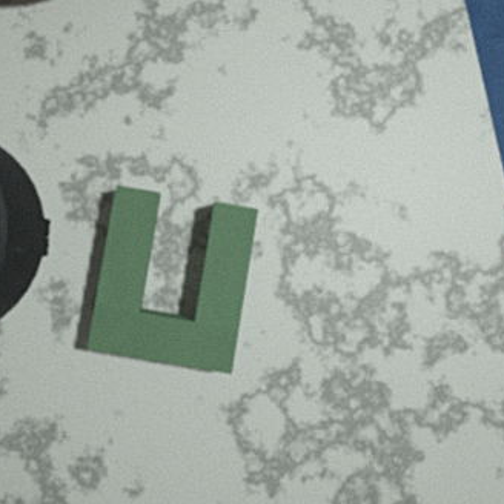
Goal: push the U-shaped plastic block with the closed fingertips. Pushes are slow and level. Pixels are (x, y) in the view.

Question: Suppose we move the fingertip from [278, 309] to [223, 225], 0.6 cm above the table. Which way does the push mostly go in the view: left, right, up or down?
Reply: up

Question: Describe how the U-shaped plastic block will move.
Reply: It slides, and turns counterclockwise by about 20° (seen from above).
